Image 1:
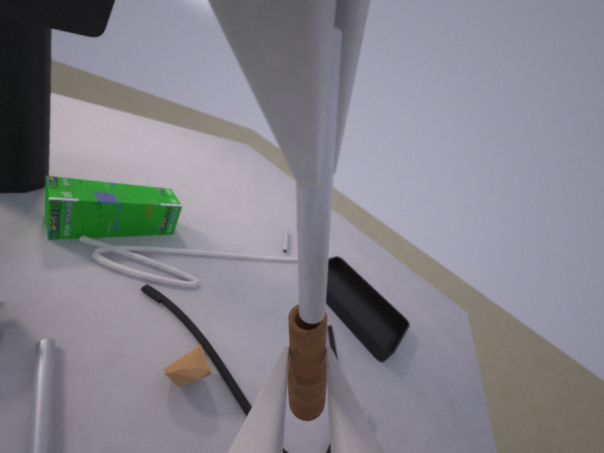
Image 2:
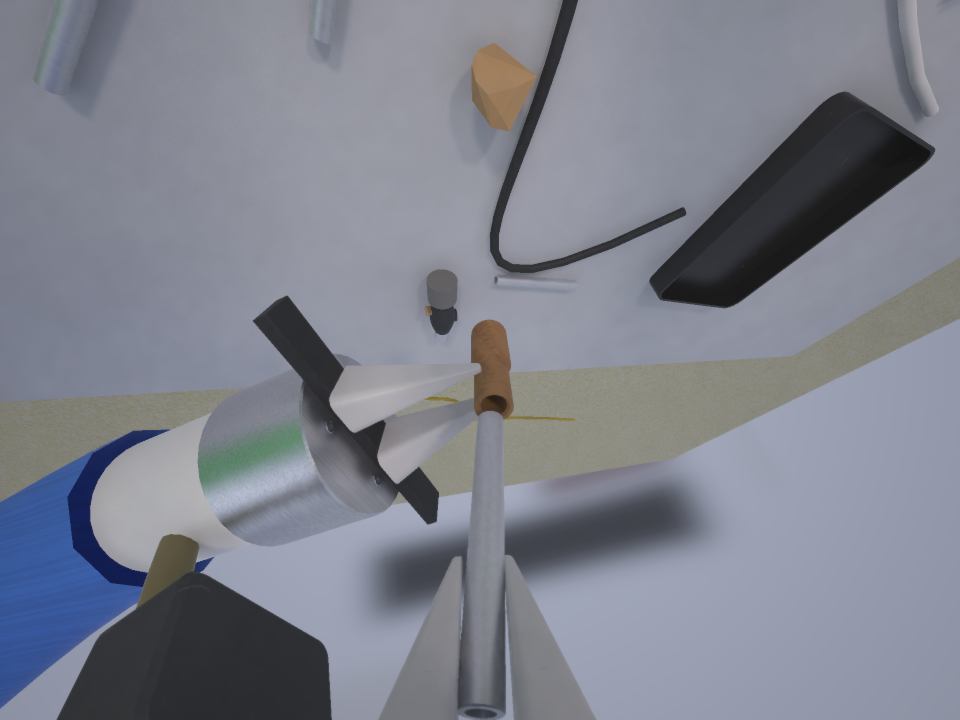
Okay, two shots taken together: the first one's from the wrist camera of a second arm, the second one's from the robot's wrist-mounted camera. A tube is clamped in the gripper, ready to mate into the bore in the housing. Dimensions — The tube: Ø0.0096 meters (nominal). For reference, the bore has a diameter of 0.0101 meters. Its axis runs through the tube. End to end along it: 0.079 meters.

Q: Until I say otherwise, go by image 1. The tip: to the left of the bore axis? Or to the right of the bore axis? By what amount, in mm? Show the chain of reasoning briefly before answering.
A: Tip at (312, 312), bore at (307, 317)
Gap along the axis ≈ 4.9 mm
Pushed straight in, it lands at (311, 321)
Its miss has a component of 4.1 px to the right
Scale that way ≈ 2.64 px/mm
Offset = 4.1 / 2.64 = 1.6 mm
So: 1.6 mm right
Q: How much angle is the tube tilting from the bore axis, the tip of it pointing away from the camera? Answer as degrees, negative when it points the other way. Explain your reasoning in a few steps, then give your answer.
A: If it were straight, the tube would be seen about 43° from end-on
It's seen about 39° from end-on
Its tail end leans 43 - 39 = 4° nearer to the camera, so its tip points further from the camera
So: 4
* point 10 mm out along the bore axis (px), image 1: (308, 297)
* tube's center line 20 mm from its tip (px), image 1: (312, 270)
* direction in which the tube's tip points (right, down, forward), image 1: [0.01, 0.87, 0.50]
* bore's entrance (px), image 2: (493, 407)
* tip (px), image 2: (490, 420)
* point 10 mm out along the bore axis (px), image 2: (495, 425)
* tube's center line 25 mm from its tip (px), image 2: (488, 476)
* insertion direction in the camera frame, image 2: [-0.01, -0.54, 0.84]
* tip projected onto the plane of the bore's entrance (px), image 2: (490, 411)
